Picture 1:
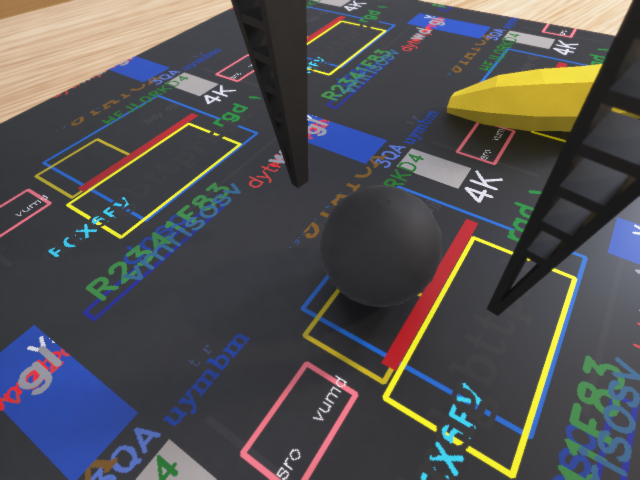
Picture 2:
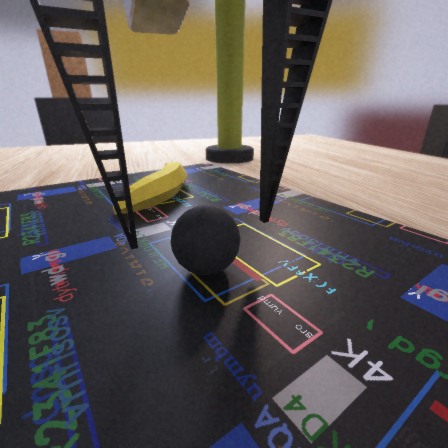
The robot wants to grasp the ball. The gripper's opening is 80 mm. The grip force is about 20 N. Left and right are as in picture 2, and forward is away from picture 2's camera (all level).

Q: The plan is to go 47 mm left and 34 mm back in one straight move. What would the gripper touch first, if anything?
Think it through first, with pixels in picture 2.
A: Path of the gripper's tip: (205, 232) to (104, 262)
Height above the table: 25 mm to 25 mm
After 21 mm, a finger hits the ball at (235, 227).
Answer: The ball
